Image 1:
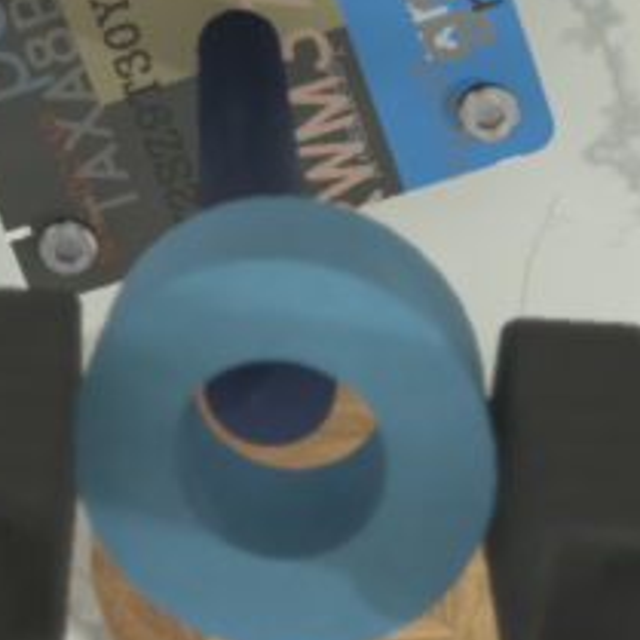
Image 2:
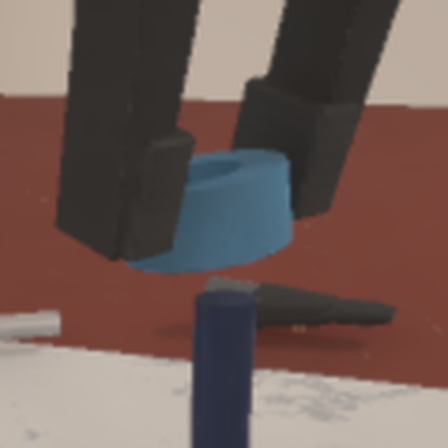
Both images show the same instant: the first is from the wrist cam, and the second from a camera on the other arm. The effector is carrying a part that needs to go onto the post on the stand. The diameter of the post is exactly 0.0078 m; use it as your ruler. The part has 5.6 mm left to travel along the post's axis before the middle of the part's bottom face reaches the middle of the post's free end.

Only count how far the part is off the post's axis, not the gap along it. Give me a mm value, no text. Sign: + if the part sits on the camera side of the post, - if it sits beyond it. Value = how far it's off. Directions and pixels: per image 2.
-3.0
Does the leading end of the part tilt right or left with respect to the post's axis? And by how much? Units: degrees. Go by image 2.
7° right
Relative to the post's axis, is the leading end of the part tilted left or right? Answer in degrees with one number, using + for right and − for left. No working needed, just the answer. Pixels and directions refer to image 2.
7
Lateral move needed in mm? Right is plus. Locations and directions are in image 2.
2.5 mm
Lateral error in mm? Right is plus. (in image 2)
-2.5 mm
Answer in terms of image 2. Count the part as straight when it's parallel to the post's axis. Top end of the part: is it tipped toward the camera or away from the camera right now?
toward
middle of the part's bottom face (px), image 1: (288, 377)
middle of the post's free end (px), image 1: (270, 387)
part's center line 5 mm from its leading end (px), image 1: (283, 417)
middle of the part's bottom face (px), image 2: (207, 248)
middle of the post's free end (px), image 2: (225, 298)
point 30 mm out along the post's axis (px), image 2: (234, 47)
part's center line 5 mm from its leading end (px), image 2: (203, 209)
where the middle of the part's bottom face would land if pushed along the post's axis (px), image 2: (205, 291)
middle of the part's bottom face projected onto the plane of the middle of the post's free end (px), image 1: (283, 328)
